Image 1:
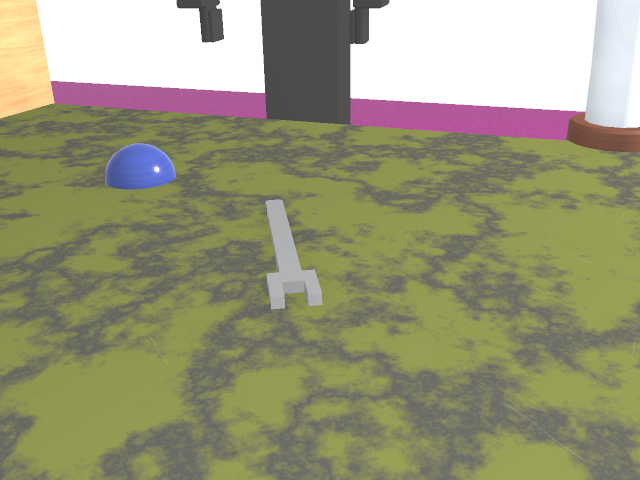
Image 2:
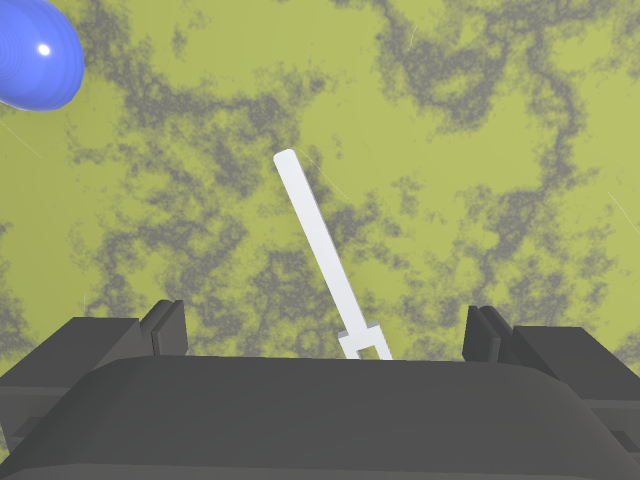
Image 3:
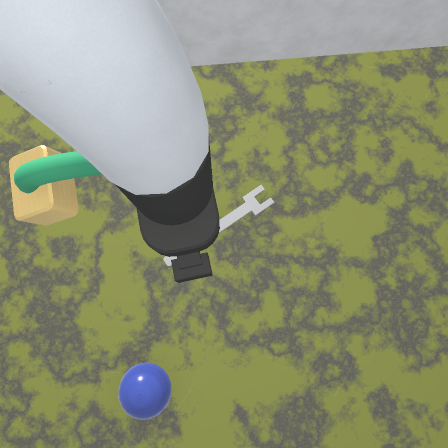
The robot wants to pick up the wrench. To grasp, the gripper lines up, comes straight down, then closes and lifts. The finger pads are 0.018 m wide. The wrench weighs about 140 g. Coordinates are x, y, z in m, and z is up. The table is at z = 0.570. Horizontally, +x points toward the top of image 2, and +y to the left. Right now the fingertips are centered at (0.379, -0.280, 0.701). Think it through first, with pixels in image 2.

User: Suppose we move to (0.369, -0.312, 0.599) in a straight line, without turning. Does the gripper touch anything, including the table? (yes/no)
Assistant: Path of the gripper's tip: (324, 327) to (381, 249)
Height above the table: 0.131 m to 0.029 m
Nothing is in the way.
Answer: no
